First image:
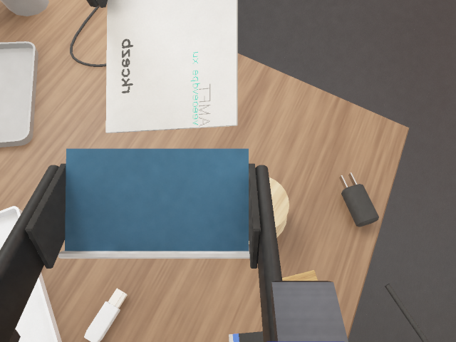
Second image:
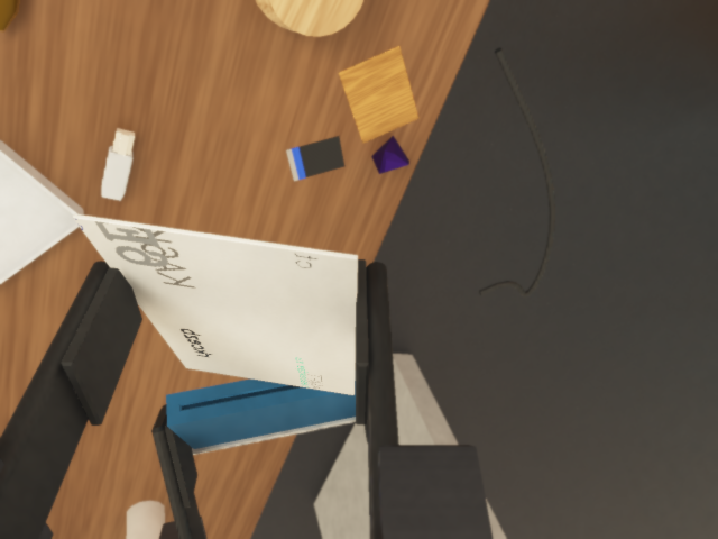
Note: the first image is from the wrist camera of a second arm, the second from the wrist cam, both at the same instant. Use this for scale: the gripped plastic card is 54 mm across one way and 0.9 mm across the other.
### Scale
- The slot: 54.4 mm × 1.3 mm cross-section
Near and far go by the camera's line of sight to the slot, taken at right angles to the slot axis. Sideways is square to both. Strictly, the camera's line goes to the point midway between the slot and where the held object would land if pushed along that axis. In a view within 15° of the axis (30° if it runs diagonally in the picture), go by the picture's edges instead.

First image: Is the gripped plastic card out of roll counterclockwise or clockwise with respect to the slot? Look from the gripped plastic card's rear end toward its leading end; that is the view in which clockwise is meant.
clockwise

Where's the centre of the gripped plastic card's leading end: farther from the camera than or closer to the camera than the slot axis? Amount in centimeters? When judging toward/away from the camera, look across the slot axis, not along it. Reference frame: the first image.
farther, 0.03 cm

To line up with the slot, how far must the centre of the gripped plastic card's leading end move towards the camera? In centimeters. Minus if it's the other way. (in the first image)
0.03

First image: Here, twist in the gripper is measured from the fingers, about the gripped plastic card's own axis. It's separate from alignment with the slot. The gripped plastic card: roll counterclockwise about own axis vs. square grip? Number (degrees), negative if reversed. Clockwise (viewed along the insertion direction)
-9

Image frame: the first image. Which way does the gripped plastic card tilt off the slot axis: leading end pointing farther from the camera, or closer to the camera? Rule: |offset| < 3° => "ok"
ok

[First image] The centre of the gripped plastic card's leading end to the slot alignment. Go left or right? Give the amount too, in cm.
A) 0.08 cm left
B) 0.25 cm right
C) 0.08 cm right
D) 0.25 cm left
D

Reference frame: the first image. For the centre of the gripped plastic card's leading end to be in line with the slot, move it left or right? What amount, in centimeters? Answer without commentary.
left, 0.25 cm
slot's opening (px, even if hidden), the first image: x=160, y=149
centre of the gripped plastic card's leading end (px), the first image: x=167, y=129
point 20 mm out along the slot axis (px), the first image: x=160, y=95
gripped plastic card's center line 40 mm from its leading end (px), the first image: x=167, y=21
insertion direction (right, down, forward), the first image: [0.00, 1.00, -0.03]
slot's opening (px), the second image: x=265, y=391
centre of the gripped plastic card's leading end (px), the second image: x=269, y=380
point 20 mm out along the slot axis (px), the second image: x=256, y=371
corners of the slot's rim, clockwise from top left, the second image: x=184, y=405, x=343, y=374, x=344, y=377, x=184, y=408
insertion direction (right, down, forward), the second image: [-0.01, 0.48, 0.88]
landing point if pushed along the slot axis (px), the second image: x=272, y=387
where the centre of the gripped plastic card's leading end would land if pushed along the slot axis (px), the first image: x=167, y=150

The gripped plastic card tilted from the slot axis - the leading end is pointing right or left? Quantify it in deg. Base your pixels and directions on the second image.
0°
